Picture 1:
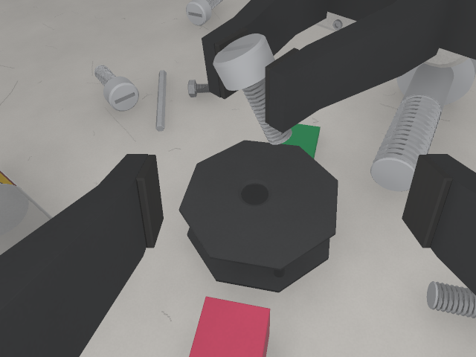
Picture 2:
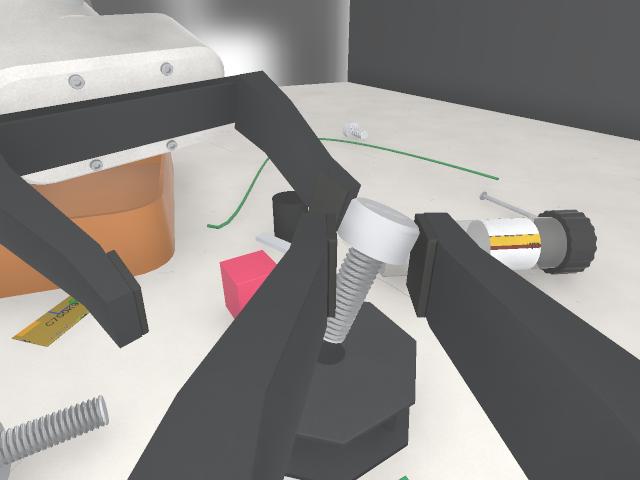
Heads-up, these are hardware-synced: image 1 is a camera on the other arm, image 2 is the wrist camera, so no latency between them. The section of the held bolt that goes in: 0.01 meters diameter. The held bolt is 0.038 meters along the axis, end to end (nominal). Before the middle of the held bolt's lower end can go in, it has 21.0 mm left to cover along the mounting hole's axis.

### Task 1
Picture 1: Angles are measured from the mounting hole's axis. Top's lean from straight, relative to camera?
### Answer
9° away from the camera.

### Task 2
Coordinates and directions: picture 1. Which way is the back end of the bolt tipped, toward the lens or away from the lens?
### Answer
Away from the lens
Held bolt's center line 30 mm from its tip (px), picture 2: [374, 239]
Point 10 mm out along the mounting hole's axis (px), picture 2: [328, 327]
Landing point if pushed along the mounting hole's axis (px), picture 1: [278, 172]
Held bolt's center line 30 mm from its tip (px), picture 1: [247, 68]

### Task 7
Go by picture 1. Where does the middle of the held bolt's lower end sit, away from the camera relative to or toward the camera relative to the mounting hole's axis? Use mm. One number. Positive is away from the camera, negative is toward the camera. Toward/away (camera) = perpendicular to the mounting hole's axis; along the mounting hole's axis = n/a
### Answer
10.9

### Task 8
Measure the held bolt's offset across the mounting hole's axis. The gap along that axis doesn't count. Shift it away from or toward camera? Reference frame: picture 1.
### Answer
Toward

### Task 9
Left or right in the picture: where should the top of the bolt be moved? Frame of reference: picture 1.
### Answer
Right
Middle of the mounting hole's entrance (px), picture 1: [254, 192]
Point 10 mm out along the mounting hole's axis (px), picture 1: [254, 176]
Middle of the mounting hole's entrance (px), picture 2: [328, 350]
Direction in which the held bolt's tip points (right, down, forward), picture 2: [-0.39, 0.87, 0.30]
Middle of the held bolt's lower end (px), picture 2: [328, 332]
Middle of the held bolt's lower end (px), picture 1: [280, 136]
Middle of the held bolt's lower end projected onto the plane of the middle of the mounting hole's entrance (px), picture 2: [327, 385]
